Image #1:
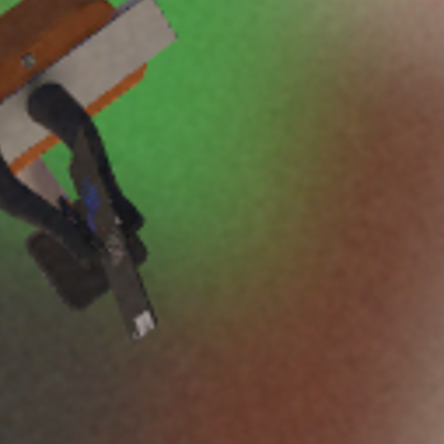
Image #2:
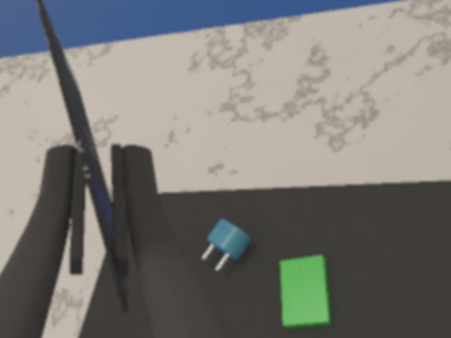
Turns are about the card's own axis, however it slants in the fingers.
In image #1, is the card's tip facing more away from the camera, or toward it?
toward
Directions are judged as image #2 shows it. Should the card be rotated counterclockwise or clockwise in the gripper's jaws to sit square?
clockwise
